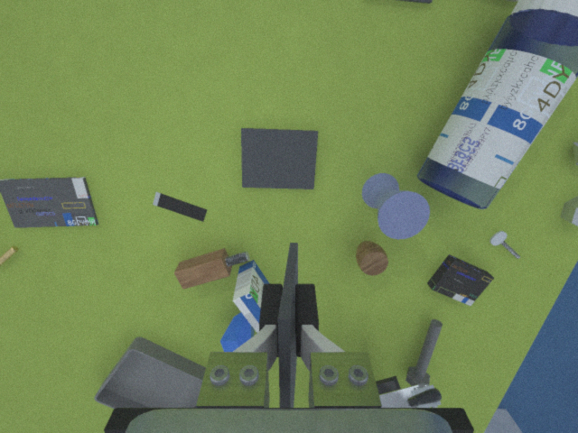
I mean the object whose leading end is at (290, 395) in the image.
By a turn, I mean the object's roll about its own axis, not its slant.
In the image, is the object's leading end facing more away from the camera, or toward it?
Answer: away

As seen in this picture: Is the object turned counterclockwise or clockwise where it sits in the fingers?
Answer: clockwise
